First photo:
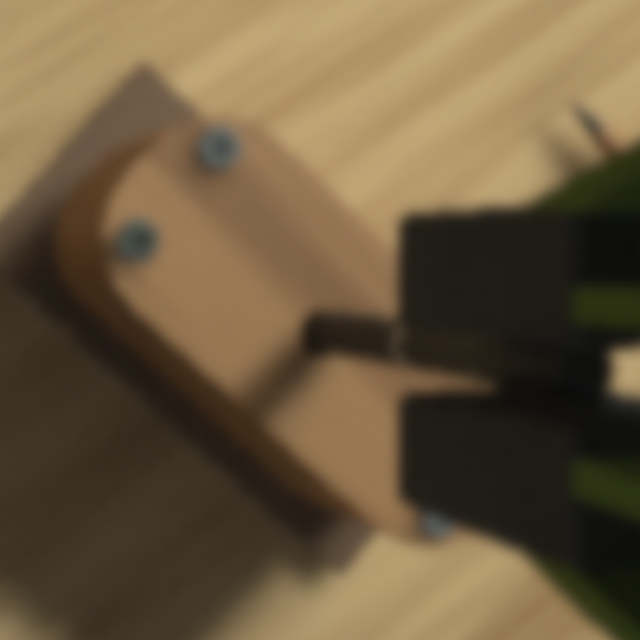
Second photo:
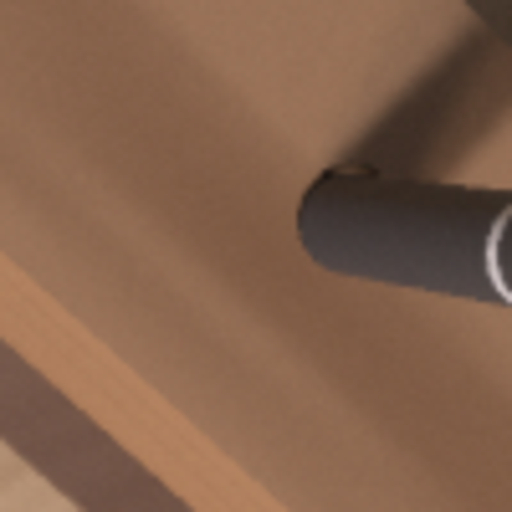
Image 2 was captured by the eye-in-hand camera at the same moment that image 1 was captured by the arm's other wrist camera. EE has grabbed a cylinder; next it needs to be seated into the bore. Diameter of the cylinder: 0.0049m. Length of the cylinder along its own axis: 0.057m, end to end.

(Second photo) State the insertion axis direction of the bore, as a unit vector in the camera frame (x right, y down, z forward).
[-0.29, 0.00, 0.96]
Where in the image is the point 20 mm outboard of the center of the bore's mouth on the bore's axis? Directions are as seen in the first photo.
(389, 343)
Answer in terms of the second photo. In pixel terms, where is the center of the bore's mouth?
(350, 218)
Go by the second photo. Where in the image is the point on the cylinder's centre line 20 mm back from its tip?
(499, 246)
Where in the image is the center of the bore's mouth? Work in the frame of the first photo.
(321, 333)
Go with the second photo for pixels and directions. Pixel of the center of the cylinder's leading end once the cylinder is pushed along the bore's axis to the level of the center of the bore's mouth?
(339, 222)
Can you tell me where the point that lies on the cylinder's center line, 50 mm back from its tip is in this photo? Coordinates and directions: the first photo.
(545, 363)
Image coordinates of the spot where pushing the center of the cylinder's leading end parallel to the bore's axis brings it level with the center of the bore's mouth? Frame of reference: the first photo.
(326, 331)
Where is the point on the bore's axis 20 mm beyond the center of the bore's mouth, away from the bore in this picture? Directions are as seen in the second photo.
(502, 240)
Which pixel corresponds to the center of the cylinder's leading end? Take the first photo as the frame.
(329, 332)
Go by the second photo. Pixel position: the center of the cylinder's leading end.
(346, 223)
